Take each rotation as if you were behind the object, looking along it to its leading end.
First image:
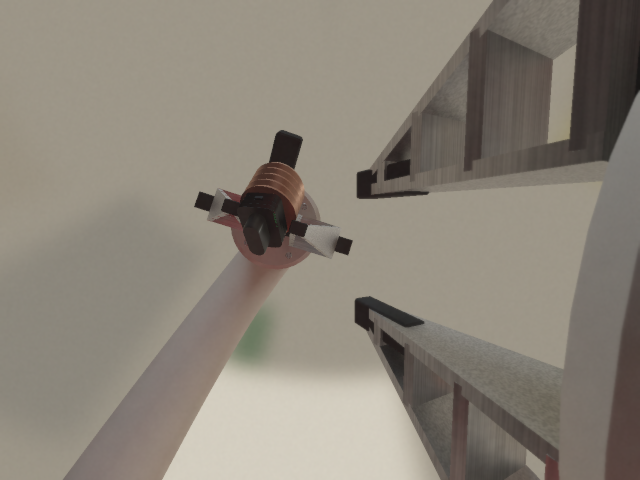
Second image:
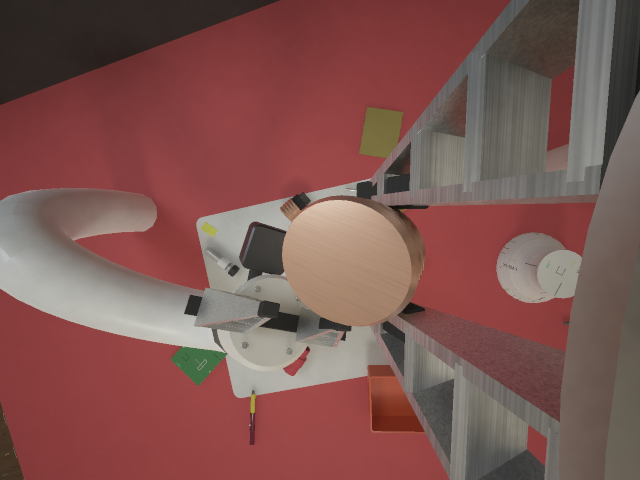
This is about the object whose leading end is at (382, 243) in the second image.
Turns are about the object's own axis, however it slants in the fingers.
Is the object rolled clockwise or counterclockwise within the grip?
Clockwise
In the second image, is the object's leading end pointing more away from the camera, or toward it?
Away
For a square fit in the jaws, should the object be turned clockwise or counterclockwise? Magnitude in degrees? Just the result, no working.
19 degrees counterclockwise
